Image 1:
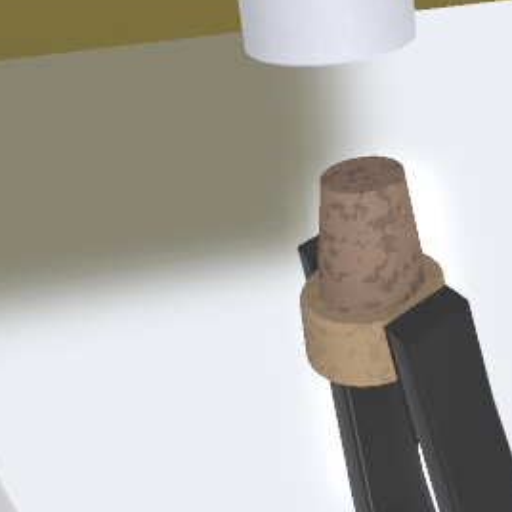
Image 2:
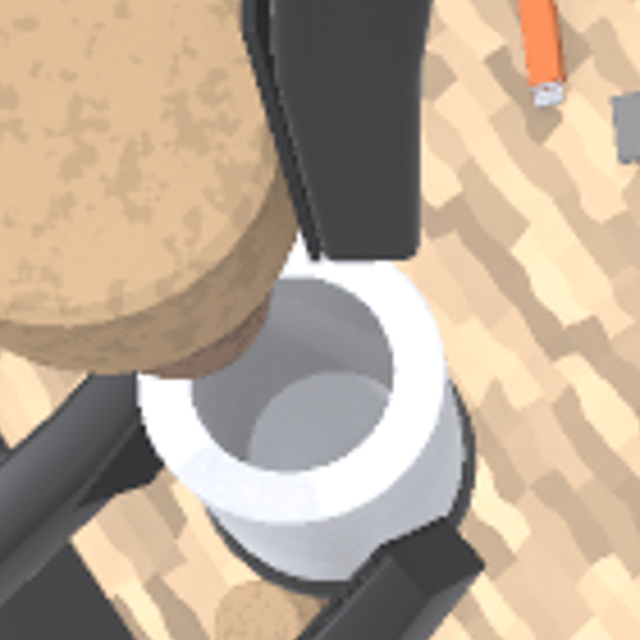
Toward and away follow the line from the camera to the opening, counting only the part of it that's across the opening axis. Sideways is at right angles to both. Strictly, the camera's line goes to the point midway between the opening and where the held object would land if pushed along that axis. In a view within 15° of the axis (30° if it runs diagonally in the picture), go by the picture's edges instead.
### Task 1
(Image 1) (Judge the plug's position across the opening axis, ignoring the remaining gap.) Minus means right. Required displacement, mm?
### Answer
3 mm
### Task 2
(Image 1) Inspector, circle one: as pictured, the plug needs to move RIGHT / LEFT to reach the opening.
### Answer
Left
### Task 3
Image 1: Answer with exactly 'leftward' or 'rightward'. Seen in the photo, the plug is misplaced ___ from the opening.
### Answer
rightward
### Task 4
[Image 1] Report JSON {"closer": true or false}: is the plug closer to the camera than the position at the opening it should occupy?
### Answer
{"closer": true}
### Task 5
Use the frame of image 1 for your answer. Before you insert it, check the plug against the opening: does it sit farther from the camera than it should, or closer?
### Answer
Closer
